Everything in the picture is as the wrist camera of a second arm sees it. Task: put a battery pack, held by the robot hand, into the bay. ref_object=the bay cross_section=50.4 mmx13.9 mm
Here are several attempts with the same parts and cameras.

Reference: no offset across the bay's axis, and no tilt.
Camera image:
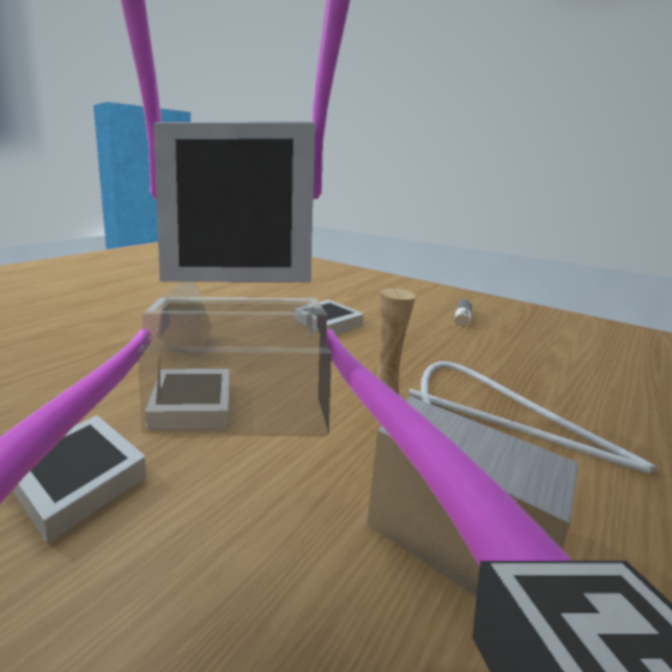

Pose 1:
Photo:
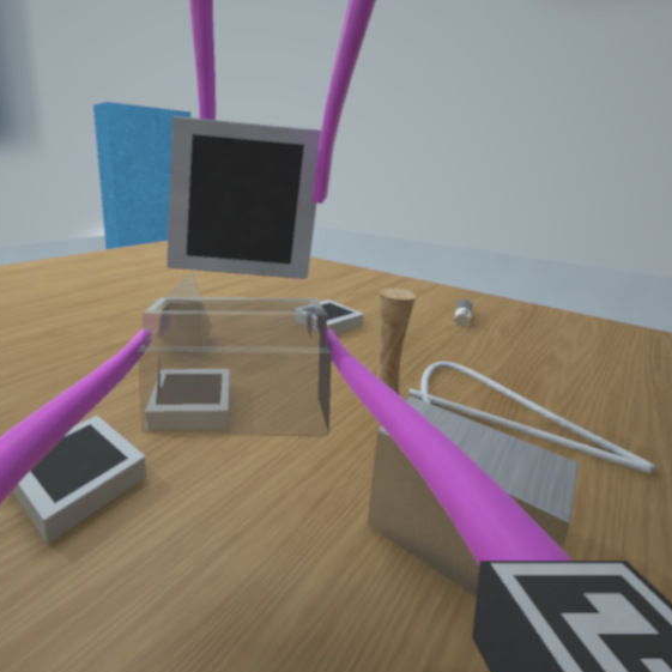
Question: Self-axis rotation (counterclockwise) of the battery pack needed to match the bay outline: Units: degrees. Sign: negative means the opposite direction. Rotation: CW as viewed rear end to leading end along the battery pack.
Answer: -3
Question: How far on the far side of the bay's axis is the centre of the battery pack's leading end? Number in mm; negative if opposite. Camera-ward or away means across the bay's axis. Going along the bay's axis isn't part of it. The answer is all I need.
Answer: 9.7
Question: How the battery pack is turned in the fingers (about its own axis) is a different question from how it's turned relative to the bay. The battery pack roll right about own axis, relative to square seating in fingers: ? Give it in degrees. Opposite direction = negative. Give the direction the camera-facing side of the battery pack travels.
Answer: 27

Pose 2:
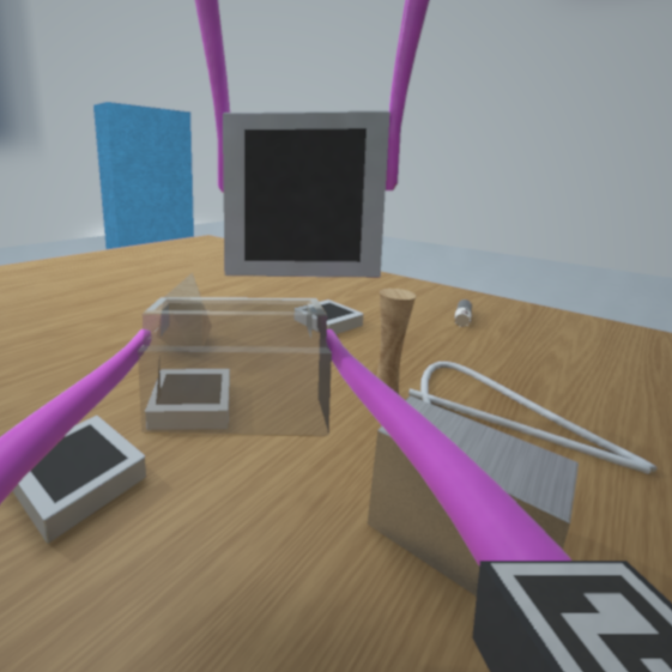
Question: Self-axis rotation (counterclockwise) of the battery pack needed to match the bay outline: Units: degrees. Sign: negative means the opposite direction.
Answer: 2
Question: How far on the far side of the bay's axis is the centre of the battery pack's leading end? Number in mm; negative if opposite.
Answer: -1.6
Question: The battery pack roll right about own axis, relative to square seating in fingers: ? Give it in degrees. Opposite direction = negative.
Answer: 12

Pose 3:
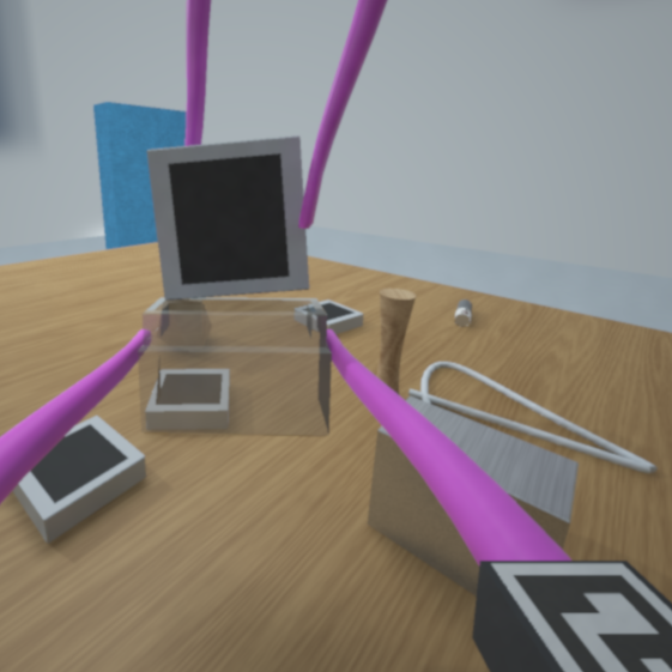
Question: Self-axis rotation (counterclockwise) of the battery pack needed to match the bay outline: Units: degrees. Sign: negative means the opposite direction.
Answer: 0
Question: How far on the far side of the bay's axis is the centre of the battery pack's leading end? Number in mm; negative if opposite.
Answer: 4.4
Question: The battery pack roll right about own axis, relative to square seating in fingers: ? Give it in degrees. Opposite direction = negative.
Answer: 23

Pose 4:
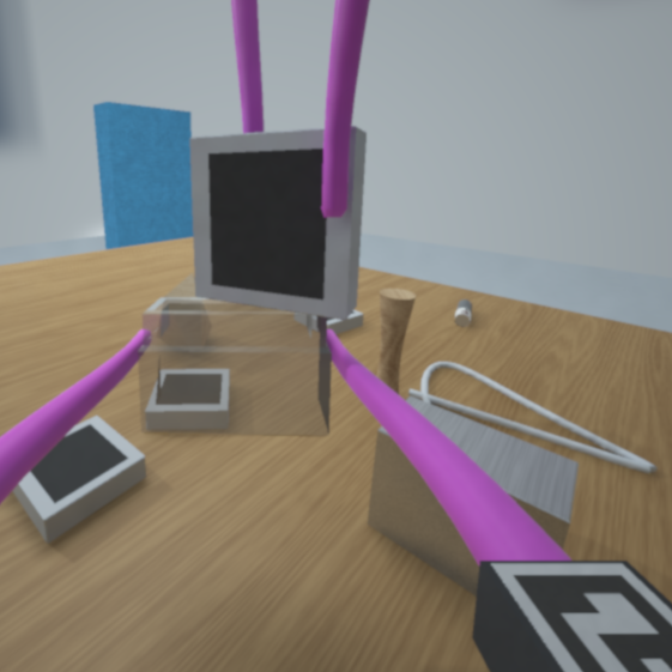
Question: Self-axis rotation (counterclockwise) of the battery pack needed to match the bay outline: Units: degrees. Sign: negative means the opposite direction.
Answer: 26
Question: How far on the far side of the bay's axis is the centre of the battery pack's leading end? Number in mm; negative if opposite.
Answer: -11.9
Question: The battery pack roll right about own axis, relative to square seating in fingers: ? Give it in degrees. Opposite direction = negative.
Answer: 32

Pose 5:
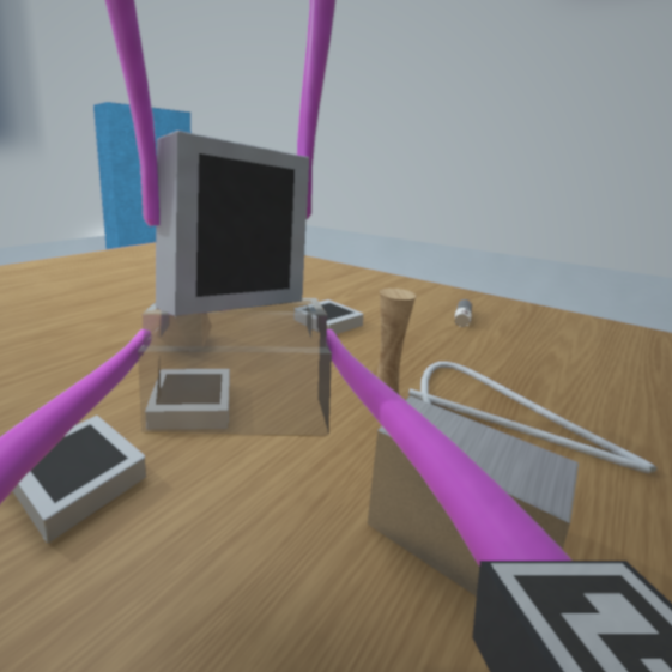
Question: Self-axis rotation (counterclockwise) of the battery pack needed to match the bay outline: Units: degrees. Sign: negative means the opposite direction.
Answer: -39
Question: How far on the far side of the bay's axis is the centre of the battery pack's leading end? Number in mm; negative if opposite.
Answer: -6.9
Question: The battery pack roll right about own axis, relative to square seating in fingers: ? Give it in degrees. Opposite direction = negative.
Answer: 8

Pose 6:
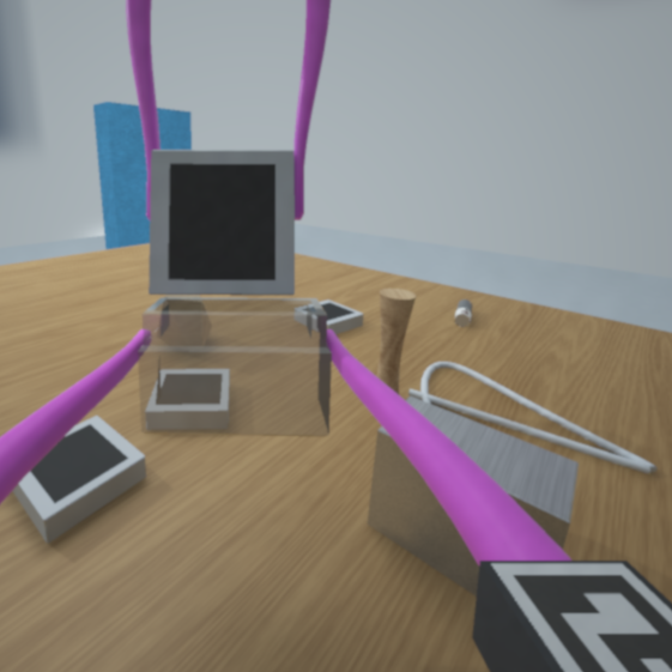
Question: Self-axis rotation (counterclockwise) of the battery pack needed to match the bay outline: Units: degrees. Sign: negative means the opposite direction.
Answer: -2
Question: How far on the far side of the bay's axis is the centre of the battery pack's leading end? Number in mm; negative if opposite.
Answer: 4.4
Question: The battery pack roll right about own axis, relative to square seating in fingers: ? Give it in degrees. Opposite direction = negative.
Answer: 7

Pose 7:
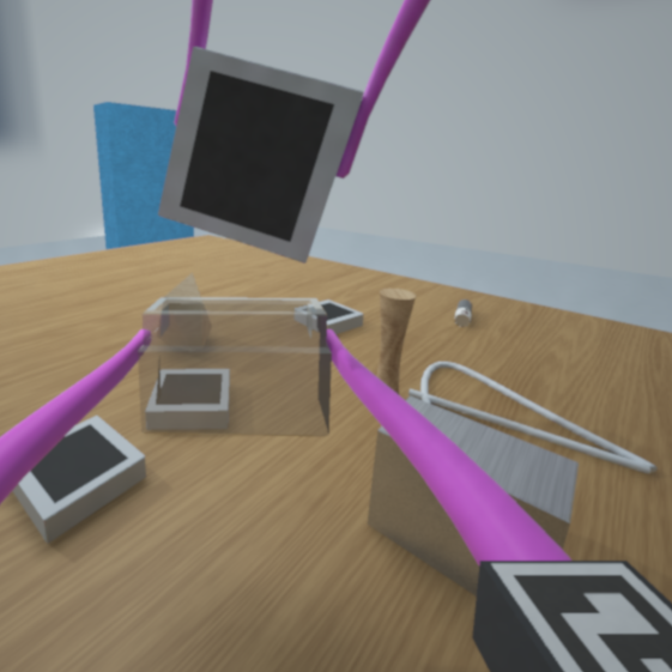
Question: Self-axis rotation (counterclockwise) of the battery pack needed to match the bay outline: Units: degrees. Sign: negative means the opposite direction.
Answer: 9
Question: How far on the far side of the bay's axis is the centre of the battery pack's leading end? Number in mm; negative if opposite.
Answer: -3.2
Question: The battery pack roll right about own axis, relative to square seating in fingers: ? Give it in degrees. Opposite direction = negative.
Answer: 0
